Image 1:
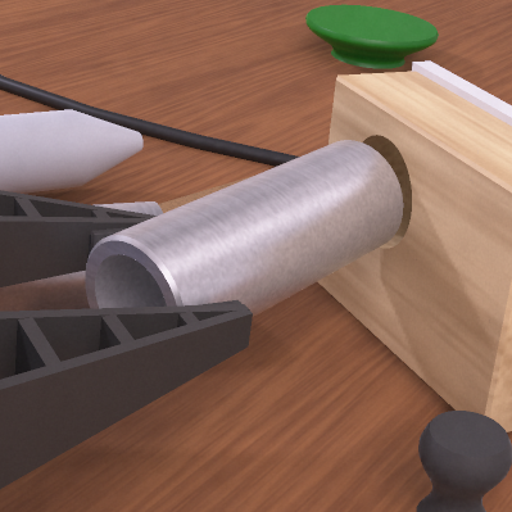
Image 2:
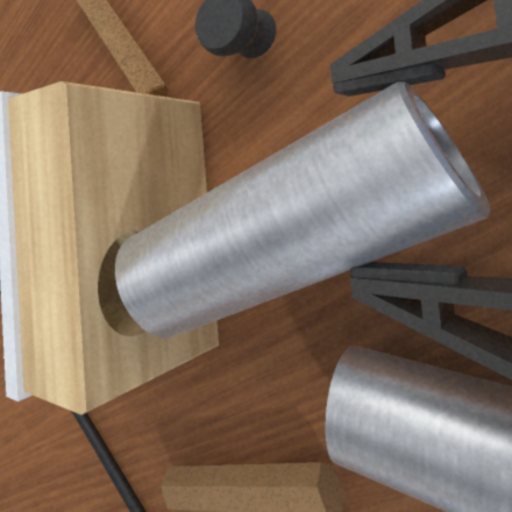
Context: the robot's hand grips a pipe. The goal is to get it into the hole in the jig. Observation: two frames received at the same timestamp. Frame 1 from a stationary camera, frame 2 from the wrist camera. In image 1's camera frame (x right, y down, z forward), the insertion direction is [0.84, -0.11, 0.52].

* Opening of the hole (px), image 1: [380, 191]
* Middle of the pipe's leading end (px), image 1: [356, 195]
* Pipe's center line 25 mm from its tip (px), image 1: [294, 224]
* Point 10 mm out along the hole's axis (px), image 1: [347, 195]
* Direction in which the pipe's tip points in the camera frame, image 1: [0.58, -0.30, 0.76]
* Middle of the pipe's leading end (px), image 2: [155, 284]
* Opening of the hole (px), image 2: [135, 282]
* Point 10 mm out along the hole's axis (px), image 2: [162, 285]
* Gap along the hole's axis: 7.4 mm
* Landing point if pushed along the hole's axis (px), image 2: [135, 282]
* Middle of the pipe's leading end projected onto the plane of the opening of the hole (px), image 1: [380, 192]

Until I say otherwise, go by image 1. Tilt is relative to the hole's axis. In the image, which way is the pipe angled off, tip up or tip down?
Tip up

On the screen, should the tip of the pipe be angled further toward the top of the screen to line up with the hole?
No

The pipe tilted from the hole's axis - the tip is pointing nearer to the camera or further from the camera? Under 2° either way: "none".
Further

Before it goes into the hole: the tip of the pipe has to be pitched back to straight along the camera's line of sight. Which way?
Toward the lens
